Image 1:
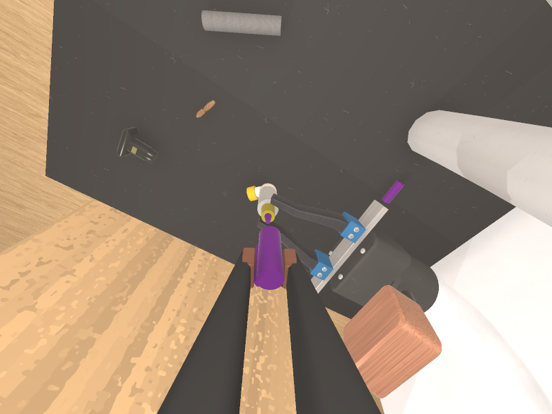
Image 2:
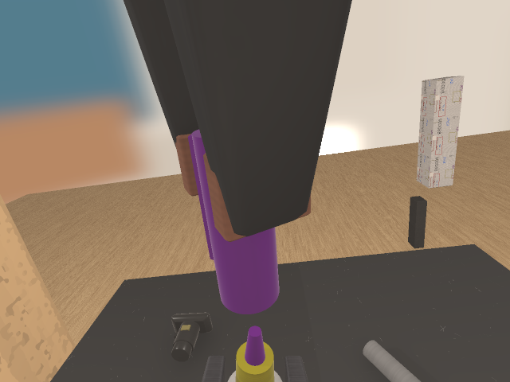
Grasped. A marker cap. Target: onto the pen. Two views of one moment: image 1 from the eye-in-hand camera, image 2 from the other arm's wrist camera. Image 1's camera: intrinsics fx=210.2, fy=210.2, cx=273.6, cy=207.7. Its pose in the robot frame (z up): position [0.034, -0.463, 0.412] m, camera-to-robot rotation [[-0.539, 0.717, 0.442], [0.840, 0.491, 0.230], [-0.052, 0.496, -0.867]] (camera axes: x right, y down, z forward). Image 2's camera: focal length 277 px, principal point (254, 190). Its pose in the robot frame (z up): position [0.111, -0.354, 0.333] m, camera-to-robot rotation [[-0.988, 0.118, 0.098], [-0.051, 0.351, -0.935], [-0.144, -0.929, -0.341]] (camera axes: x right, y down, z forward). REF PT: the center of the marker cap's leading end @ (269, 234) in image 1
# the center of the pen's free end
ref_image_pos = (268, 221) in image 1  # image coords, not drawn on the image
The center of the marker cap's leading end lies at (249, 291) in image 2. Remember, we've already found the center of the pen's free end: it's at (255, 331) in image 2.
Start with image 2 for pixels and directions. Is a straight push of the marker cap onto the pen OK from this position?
Not yet. Tilt the marker cap's tail end 5° right and 2° farther from the camera, pivoting on its leading end. Shift the marker cap 1 mm right and 2 mm farther from the camera. Then slide it straight on.
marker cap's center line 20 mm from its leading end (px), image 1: (269, 251)
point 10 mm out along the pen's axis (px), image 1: (268, 227)
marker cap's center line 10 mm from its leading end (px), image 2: (246, 262)
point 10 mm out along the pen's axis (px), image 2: (255, 306)
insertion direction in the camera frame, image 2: [0.00, 0.94, 0.35]
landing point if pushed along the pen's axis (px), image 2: (250, 337)
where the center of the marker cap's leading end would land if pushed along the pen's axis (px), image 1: (269, 224)
